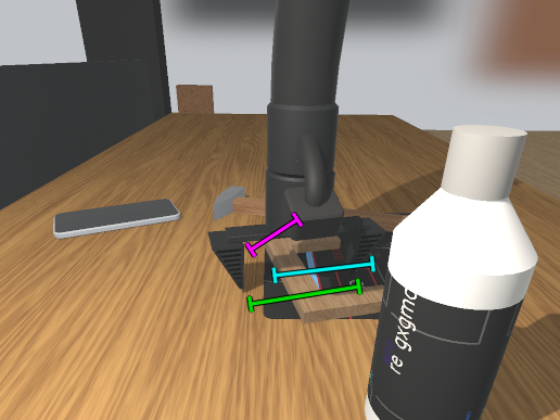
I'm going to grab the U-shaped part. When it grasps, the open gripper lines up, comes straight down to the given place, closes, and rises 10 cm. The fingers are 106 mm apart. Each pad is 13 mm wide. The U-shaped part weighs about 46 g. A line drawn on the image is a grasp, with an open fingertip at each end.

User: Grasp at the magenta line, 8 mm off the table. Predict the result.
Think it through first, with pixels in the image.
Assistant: Open fingertips: (250, 249) and (297, 219)
Way in: clear.
The fingers overlap it by 4 mm from their tips.
They only catch its edge, so the first finger pushes it aside.
Answer: A finger catches its edge, and pushes it aside.
